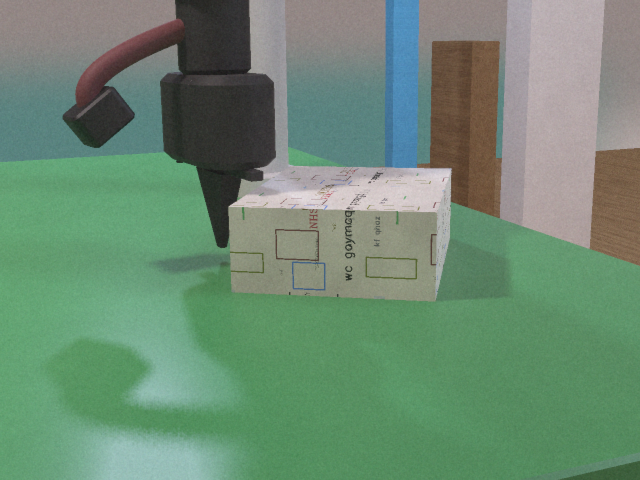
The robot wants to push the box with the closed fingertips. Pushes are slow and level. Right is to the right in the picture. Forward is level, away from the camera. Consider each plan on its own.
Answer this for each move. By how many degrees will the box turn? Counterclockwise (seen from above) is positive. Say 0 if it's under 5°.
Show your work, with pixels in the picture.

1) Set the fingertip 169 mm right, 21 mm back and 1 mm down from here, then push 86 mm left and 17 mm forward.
Center of mass: (352, 224)
Path: (479, 254) to (346, 249)
Looking along the push, its line passes 7 mm right of the center of mass.
Pushing on the right turns it counterclockwise.
Answer: 24

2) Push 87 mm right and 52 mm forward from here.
Center of mass: (352, 224)
Path: (222, 247) to (349, 228)
Looking along the push, its line passes 55 mm left of the center of mass.
Pushing on the left turns it clockwise.
Answer: -33

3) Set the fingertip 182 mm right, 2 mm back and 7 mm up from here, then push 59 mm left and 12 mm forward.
Center of mass: (352, 224)
Path: (494, 234) to (404, 232)
Looking along the push, its line passes 28 mm right of the center of mass.
Pushing on the right turns it counterclockwise.
Answer: 17

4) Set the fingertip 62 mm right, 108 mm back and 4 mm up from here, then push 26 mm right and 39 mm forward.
Center of mass: (352, 224)
Path: (313, 285) to (357, 266)
Looking along the push, its line passes 33 mm right of the center of mass.
Pushing on the right turns it counterclockwise.
Answer: 7

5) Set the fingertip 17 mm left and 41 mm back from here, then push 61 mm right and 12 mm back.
Center of mass: (352, 224)
Path: (188, 262) to (285, 266)
Looking along the push, its line passes 48 mm right of the center of mass.
Pushing on the right turns it counterclockwise.
Answer: 18

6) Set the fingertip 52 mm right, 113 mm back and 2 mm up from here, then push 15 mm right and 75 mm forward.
Center of mass: (352, 224)
Path: (295, 292) to (322, 257)
Looking along the push, its line passes 15 mm left of the center of mass.
Pushing on the left turns it clockwise.
Answer: -13
